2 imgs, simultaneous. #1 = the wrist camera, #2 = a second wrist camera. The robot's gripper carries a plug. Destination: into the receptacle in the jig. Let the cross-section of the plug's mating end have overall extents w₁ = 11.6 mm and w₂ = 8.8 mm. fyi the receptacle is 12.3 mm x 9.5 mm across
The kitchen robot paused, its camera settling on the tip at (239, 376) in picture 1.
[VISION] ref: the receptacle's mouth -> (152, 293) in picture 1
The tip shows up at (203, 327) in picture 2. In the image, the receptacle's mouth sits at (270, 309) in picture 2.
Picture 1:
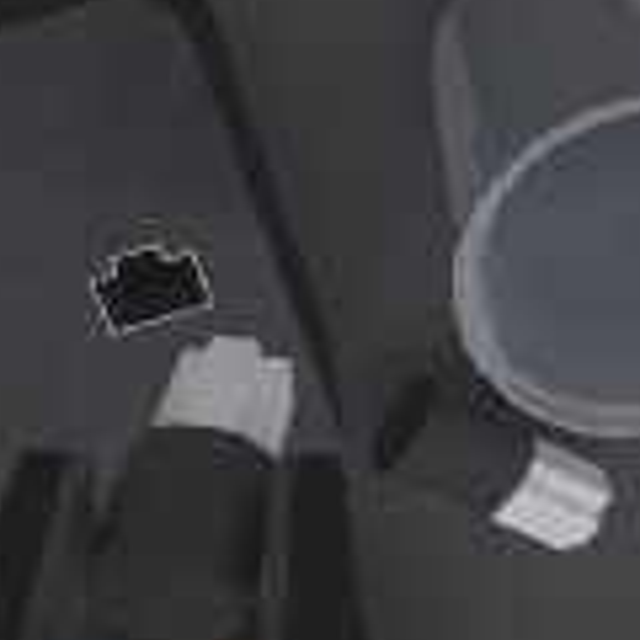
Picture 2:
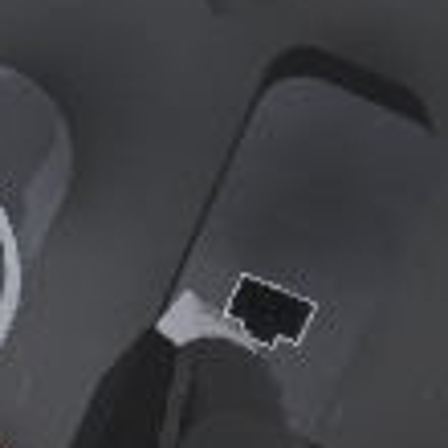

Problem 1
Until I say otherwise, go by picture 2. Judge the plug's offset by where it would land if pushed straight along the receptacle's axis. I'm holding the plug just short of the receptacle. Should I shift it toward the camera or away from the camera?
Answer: I should shift it away from the camera.
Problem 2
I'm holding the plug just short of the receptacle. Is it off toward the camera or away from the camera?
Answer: It's off toward the camera.
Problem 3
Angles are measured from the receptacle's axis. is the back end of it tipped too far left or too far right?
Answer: right
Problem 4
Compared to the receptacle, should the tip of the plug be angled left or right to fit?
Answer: Right.
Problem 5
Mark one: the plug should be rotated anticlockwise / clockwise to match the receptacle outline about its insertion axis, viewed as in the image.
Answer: anticlockwise
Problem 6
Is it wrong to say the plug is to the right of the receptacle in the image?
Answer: Yes
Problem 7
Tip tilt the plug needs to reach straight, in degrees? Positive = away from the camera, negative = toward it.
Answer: +3°
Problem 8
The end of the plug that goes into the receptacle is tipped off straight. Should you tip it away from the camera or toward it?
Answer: away
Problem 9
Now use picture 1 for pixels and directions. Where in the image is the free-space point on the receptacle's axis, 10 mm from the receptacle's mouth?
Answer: (148, 340)
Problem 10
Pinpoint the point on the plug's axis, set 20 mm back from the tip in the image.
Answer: (194, 504)
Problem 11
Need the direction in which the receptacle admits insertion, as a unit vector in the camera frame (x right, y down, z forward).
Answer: [-0.06, -0.49, 0.87]
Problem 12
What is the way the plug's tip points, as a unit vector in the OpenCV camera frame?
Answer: [0.17, -0.55, 0.82]
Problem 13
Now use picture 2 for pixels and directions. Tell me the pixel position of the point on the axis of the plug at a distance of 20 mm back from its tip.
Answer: (224, 403)
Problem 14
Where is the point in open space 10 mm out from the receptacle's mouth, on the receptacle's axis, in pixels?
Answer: (267, 335)
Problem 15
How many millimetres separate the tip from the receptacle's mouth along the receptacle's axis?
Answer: 19.5 mm
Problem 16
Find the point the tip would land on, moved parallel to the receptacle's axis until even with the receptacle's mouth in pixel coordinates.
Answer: (214, 275)
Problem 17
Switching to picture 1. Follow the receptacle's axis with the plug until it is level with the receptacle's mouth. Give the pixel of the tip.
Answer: (238, 280)
